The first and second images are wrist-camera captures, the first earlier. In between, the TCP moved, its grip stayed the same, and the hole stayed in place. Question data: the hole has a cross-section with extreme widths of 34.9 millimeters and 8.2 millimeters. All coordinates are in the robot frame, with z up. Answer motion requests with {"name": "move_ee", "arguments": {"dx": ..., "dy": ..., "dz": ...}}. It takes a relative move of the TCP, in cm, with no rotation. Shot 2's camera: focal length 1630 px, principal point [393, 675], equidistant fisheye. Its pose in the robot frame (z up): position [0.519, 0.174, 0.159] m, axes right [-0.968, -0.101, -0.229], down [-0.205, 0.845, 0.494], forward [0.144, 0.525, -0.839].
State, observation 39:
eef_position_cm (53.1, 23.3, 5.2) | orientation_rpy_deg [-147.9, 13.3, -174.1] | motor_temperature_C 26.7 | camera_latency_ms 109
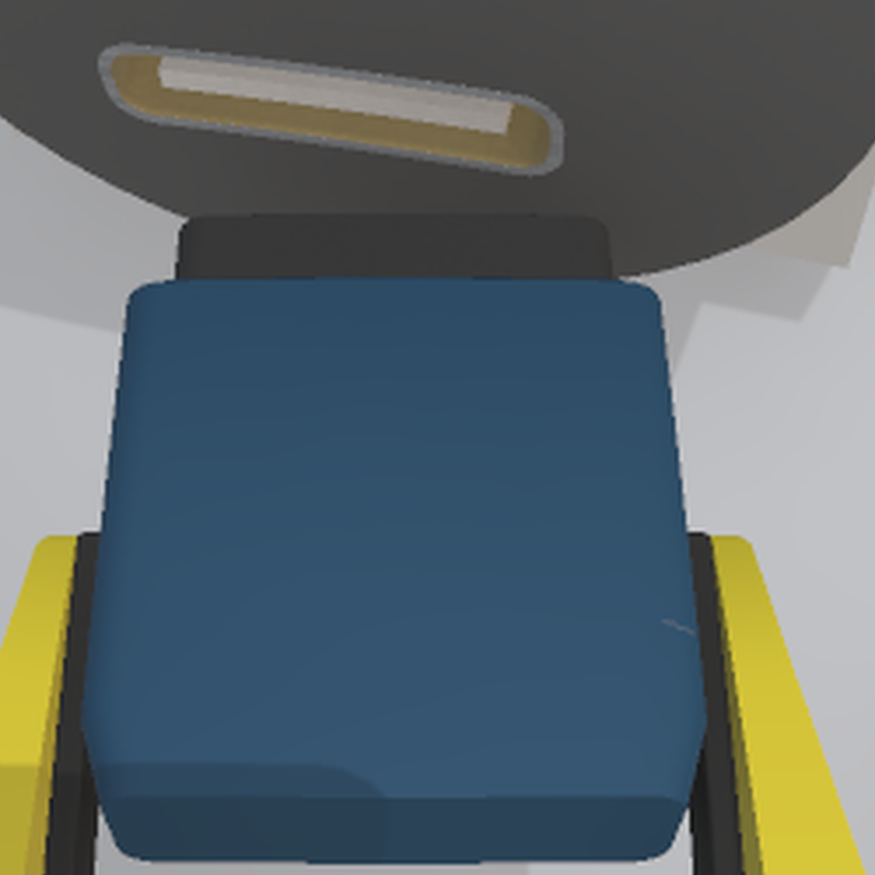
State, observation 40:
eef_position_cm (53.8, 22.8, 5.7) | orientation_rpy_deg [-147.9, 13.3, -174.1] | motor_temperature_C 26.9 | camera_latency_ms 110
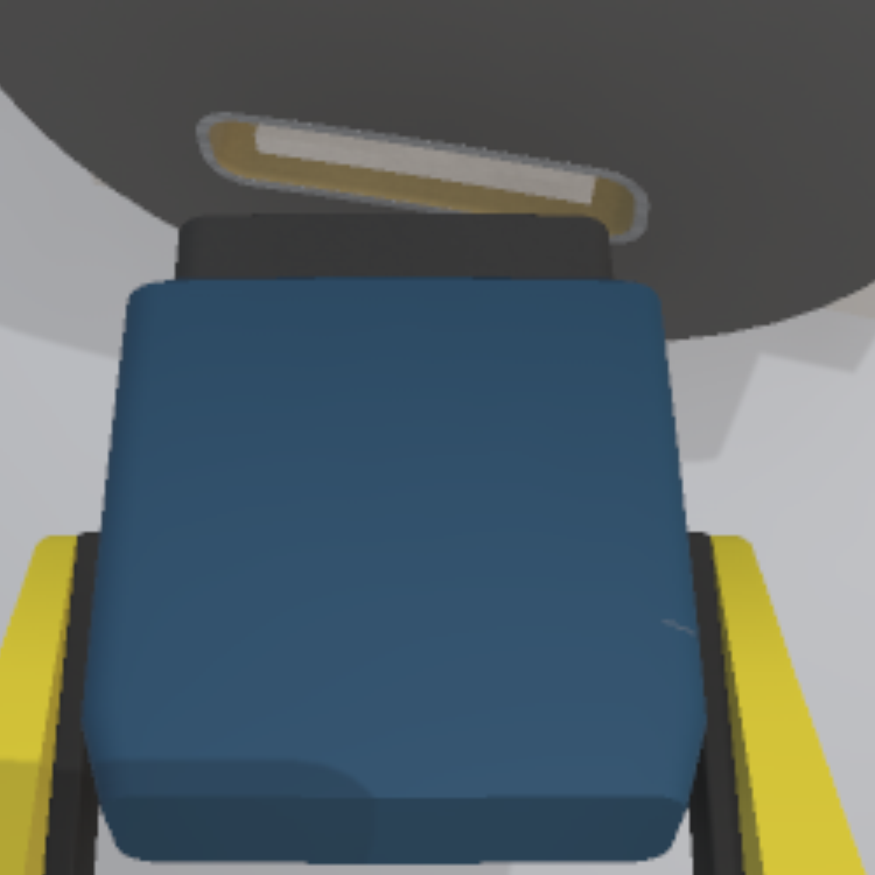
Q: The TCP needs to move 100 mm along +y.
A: {"name": "move_ee", "arguments": {"dx": 0.0, "dy": 10.0, "dz": 0.0}}
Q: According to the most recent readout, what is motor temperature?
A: 26.9 C
